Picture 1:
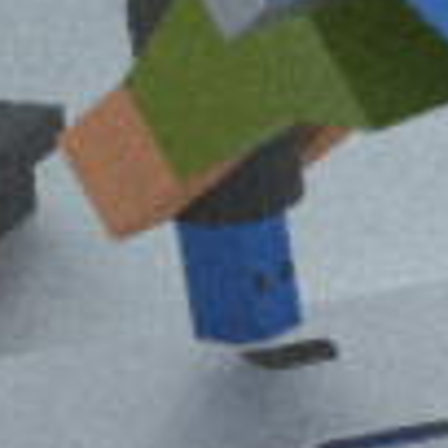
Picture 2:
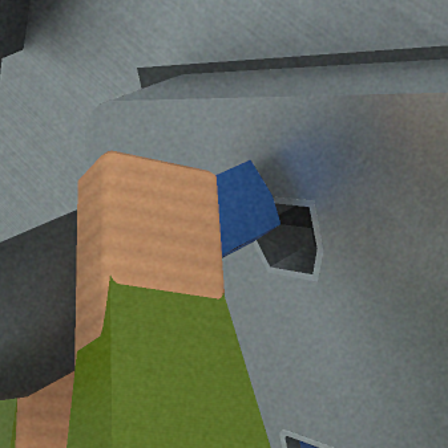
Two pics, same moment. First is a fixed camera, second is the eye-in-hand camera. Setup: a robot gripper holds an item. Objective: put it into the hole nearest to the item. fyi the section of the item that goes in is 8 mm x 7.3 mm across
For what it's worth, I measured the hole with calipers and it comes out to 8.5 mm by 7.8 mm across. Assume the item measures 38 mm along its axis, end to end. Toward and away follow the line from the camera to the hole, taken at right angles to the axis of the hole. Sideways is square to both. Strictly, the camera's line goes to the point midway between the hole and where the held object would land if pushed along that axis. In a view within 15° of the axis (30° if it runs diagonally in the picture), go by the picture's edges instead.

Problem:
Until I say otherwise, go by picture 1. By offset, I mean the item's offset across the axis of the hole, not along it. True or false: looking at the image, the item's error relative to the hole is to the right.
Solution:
False
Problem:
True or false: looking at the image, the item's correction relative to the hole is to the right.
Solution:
True
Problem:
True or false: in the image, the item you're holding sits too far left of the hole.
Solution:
True
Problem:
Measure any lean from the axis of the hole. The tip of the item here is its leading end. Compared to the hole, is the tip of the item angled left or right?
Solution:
Right.
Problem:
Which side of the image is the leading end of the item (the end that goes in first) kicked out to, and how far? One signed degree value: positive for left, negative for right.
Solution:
-3°
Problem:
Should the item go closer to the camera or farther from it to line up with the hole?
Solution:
Closer
